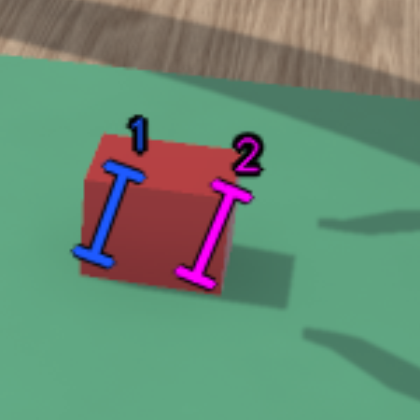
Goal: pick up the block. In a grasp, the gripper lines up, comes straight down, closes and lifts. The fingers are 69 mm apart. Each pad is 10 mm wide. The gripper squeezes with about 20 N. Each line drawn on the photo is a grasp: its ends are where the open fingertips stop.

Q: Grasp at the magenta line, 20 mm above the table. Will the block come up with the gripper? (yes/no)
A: yes
